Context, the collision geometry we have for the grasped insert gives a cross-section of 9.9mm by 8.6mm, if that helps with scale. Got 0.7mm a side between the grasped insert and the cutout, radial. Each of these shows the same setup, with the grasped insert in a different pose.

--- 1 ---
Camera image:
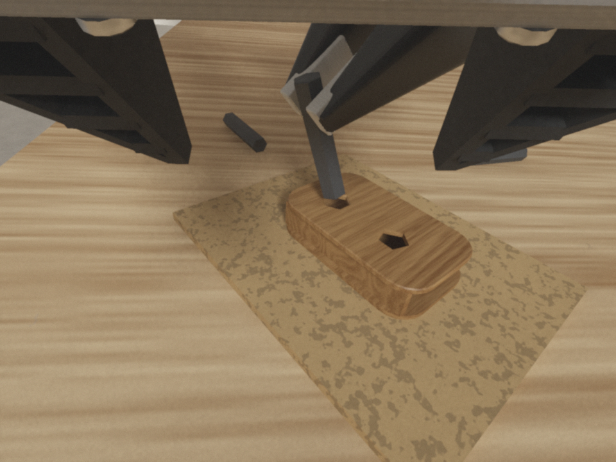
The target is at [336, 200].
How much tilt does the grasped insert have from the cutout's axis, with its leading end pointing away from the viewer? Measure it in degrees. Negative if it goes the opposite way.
+4

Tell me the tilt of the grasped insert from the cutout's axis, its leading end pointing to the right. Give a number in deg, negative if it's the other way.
+18

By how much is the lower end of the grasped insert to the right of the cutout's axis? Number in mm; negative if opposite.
-1.2

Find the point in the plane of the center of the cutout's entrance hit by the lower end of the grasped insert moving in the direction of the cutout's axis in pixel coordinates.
[332, 201]

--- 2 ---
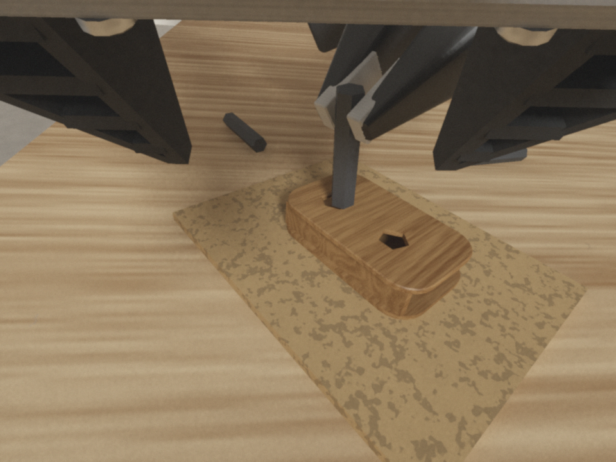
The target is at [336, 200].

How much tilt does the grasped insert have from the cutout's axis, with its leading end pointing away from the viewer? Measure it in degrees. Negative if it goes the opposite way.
+5

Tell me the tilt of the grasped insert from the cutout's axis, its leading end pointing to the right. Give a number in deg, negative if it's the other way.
+4

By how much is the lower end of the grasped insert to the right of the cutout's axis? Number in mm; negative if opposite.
+2.6

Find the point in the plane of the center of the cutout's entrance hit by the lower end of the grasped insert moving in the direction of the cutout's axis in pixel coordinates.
[342, 203]

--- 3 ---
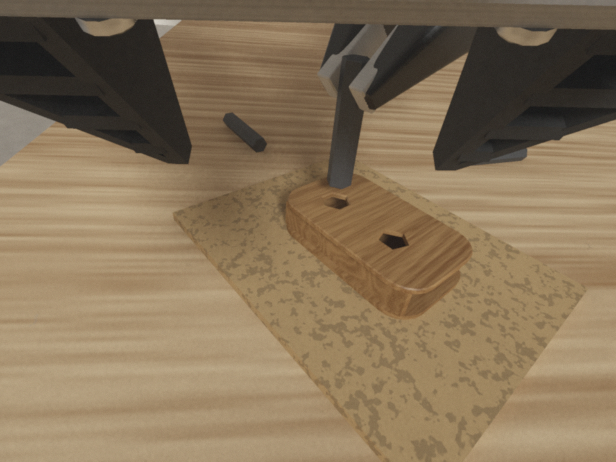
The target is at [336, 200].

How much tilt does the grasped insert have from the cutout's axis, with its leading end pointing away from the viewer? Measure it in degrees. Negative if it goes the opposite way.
0

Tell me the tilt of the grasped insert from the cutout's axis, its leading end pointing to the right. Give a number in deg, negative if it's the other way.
0

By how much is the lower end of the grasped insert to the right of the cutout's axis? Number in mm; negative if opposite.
0.0

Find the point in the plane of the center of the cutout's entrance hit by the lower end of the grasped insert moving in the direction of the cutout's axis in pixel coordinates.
[336, 200]

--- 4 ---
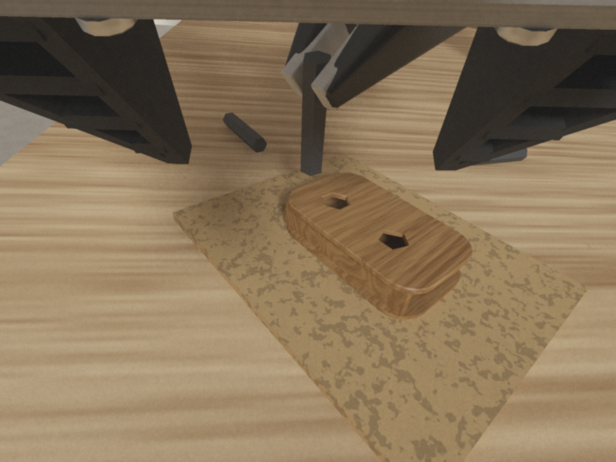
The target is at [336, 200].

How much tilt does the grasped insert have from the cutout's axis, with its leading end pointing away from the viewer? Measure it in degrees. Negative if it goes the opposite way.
+11

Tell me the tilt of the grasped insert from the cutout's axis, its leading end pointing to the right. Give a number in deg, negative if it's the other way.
+1

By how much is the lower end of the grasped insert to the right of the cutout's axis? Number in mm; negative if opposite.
-11.6

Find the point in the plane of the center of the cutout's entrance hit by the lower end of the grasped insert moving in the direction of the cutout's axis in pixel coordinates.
[309, 185]

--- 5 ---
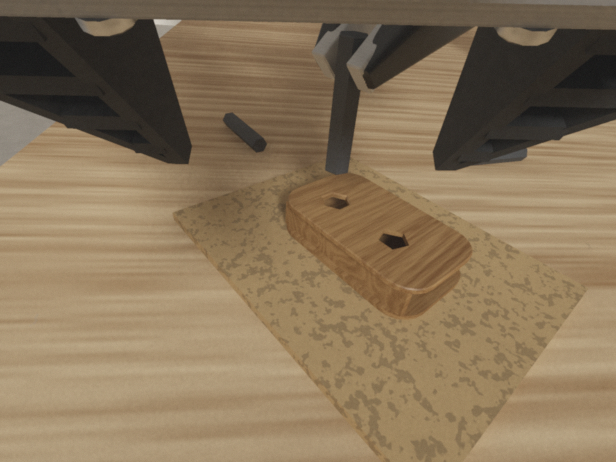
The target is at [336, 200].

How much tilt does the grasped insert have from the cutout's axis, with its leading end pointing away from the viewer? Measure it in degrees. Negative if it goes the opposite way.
+1

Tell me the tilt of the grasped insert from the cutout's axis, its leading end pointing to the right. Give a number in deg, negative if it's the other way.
+1

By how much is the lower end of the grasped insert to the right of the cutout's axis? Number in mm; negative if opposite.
-1.6

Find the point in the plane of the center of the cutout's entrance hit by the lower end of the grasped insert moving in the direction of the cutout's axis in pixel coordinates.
[331, 201]

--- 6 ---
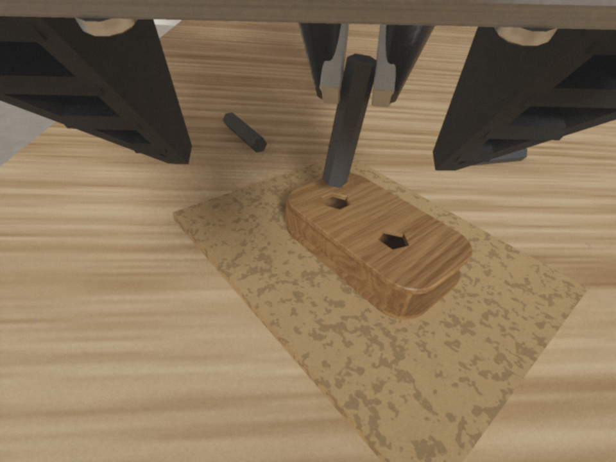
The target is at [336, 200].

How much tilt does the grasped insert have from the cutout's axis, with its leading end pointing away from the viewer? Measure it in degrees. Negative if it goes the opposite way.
+4

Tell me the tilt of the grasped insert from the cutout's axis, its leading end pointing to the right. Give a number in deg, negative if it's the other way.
-4

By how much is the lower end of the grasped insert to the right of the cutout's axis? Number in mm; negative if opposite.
-1.7

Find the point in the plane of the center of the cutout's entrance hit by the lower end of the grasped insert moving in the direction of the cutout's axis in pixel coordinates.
[331, 200]

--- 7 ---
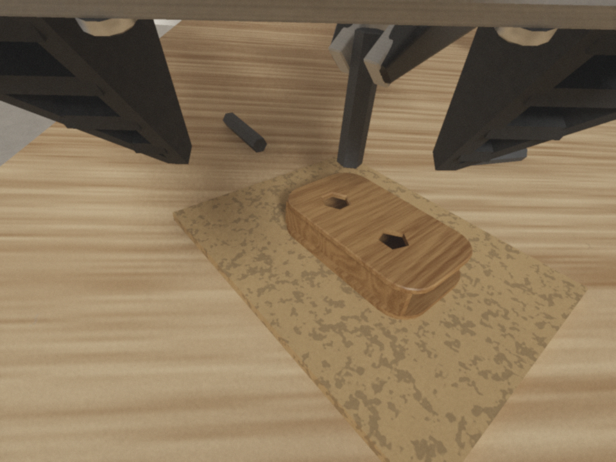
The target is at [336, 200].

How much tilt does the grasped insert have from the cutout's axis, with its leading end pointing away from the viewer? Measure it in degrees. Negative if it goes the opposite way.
0

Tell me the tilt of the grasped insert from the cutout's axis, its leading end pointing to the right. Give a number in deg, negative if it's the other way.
0

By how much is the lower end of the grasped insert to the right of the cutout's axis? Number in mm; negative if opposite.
+2.9

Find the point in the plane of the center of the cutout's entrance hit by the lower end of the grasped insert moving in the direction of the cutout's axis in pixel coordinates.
[343, 196]
